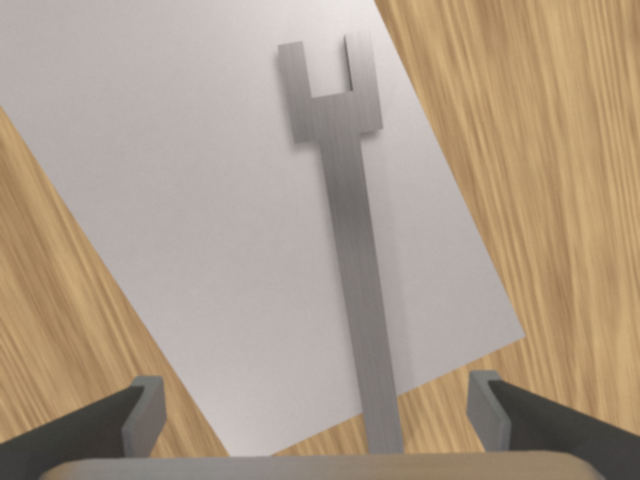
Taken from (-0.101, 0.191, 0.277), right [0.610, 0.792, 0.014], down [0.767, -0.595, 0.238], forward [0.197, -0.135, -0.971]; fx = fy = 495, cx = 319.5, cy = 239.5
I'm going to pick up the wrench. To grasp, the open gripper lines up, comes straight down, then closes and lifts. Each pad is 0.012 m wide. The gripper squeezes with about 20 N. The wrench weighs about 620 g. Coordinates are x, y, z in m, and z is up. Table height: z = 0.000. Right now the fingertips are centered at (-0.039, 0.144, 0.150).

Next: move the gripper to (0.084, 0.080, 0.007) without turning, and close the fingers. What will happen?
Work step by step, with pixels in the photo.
Open fingertips: (285, 467) and (421, 465)
Their height above the table: 0.007 m
Way in: clear.
The fingers overlap it by 0.006 m from their tips.
Width at the pads: 0.021 m
Once gripped, the pads press on it head-on.
Weight: about 620 g
Center of mass: (356, 255), 0.138 m horizontally from the middle of where it's gripped
That's more twist than the pads can resist.
Answer: It swings in the fingers, since they grip too far from its center of mass.

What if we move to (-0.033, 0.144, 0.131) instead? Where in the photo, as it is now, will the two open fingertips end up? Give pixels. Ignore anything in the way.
(196, 379) and (459, 374)

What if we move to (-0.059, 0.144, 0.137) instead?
(135, 329) and (419, 325)

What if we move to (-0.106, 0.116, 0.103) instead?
(20, 239) and (260, 235)
